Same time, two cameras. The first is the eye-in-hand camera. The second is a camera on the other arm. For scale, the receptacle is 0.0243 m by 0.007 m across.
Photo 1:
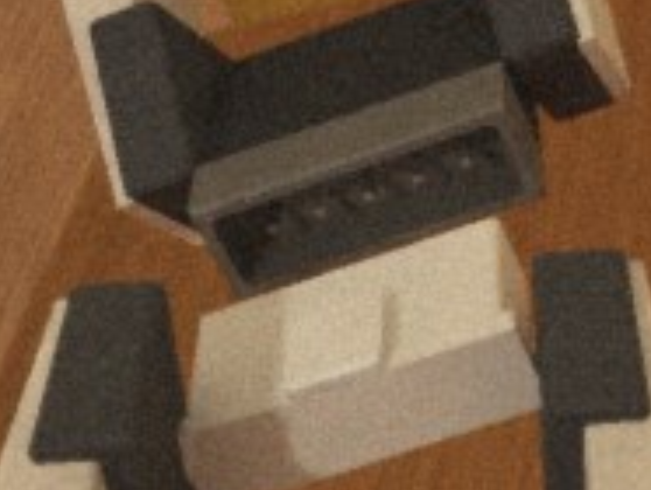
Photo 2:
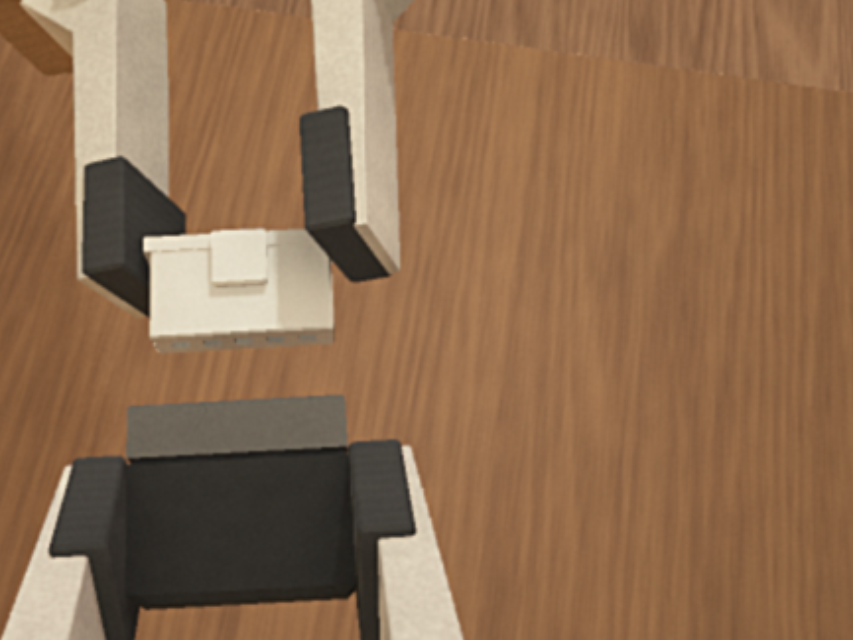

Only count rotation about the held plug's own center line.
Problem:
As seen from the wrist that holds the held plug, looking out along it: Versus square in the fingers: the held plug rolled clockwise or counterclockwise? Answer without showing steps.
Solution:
Counterclockwise

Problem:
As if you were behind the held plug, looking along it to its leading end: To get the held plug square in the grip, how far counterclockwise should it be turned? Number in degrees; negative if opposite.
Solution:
-17.9

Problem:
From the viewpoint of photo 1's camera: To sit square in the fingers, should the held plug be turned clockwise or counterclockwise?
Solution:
Clockwise
